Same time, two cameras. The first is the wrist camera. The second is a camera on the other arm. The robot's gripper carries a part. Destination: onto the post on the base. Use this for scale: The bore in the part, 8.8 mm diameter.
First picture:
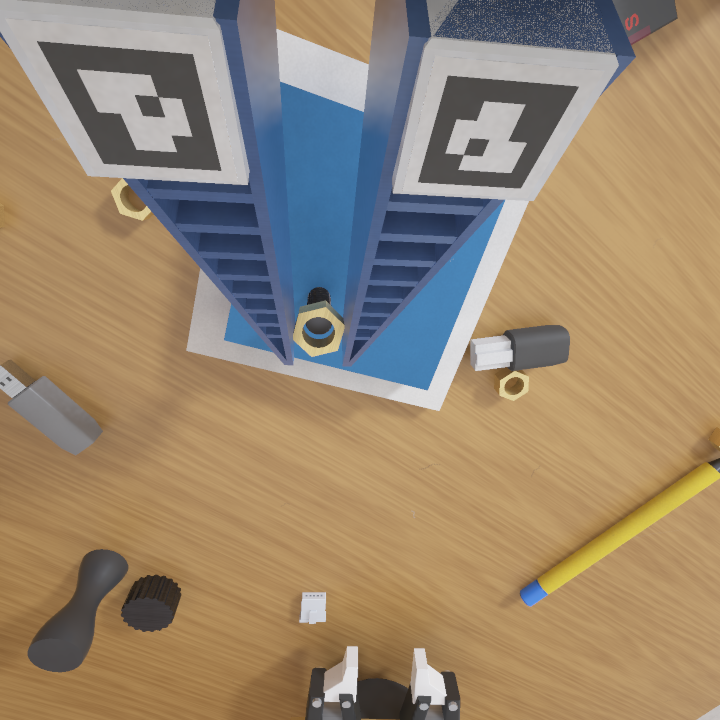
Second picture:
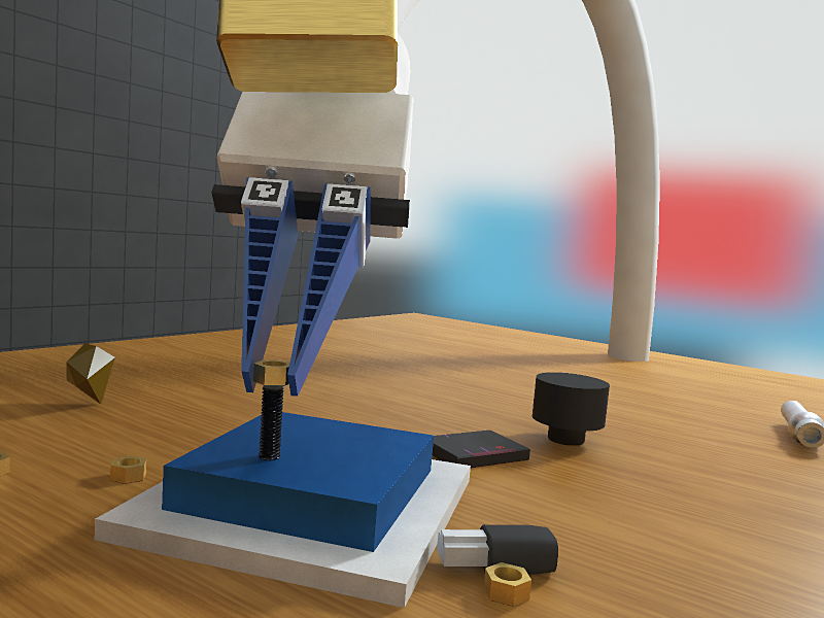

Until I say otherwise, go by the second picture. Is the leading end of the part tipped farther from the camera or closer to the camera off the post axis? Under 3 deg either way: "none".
none
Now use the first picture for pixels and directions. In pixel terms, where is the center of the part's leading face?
[318, 324]
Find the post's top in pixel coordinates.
[318, 322]
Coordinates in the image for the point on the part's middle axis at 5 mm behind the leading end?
[318, 330]
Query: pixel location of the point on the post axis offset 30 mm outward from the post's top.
[318, 364]
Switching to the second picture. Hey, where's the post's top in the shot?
[273, 386]
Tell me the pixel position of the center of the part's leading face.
[273, 381]
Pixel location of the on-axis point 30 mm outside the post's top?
[277, 305]
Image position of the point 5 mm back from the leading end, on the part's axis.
[274, 368]
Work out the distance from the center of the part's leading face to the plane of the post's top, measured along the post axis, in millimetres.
2
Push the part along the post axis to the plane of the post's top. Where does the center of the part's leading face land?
[273, 386]
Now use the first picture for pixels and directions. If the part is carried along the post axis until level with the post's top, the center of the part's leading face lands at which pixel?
[318, 322]
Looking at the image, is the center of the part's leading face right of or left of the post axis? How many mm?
0 mm
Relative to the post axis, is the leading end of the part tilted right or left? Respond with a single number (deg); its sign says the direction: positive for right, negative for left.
0
